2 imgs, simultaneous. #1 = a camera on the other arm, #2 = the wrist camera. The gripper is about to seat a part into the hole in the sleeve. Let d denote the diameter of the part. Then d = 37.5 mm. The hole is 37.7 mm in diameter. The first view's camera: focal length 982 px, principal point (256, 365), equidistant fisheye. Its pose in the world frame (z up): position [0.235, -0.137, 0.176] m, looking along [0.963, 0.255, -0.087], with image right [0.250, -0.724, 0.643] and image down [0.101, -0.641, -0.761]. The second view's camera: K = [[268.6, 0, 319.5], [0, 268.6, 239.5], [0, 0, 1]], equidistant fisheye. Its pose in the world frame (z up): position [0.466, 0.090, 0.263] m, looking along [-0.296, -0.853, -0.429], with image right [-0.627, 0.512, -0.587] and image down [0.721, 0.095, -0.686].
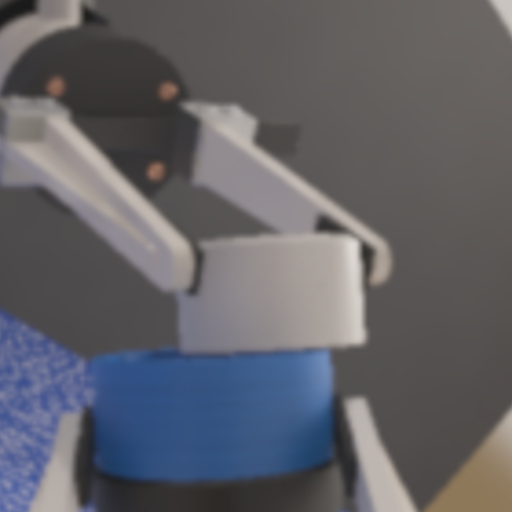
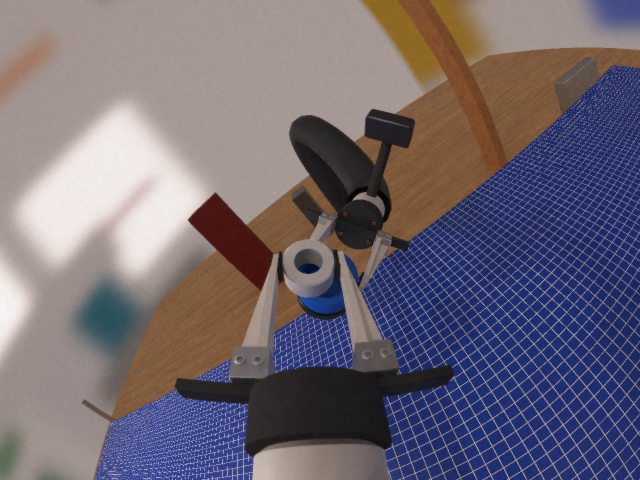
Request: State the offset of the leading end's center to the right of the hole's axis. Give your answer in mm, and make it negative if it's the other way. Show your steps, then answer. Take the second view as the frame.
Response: Leading end at (308, 274), hole at (327, 275)
Gap along the axis ≈ 0.5 mm
Pushed straight in, it lands at (309, 275)
Its miss has a component of 18.2 px left
Scale that way ≈ 1.32 px/mm
Offset = 18.2 / 1.32 = 13.8 mm
So: -13.8

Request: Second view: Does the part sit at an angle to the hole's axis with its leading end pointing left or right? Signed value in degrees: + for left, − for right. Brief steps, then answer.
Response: Leading end at (308, 274)
20 mm back along its center line: (308, 261)
If it were straight, that would be at (308, 261)
The difference has a component of 0.2 px right
At about 1.44 px/mm, that's 0.2 / 1.44 = 0.1 mm
Its tail end leans asin(0.1 / 20) = 0° that way
So: 0
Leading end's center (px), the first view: (272, 346)
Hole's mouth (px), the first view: (210, 352)
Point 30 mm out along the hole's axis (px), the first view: (203, 202)
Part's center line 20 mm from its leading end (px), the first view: (267, 249)
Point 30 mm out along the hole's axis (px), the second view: (328, 254)
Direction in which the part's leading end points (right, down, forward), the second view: [-0.02, 0.56, 0.83]
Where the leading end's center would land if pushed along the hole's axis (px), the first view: (272, 348)

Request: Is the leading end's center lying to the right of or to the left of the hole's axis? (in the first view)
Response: Right

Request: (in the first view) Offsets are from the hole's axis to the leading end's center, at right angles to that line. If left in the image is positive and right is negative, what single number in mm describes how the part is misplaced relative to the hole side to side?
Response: -12.6 mm
